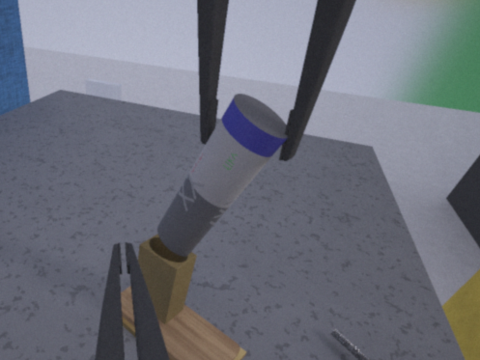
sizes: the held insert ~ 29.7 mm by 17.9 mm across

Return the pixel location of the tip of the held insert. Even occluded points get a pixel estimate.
[173, 239]
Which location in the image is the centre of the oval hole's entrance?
[167, 249]
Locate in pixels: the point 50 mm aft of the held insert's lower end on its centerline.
[205, 194]
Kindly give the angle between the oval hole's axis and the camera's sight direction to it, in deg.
51 degrees
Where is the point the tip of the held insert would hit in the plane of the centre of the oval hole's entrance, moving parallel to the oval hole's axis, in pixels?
[172, 246]
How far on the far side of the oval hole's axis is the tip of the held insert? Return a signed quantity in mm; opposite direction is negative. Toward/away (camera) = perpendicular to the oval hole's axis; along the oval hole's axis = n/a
3.8
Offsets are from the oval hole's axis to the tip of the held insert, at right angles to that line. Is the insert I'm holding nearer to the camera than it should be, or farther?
It's farther than it should be.
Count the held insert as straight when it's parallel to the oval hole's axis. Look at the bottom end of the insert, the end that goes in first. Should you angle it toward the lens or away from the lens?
toward
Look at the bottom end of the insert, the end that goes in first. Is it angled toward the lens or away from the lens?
away
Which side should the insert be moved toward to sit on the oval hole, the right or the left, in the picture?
left
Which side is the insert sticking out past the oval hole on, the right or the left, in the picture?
right
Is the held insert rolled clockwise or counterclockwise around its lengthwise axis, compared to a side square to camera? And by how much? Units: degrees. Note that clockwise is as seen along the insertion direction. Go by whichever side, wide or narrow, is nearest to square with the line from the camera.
clockwise, 16 degrees
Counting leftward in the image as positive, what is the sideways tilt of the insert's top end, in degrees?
-15°
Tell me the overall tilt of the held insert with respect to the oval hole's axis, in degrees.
22 degrees
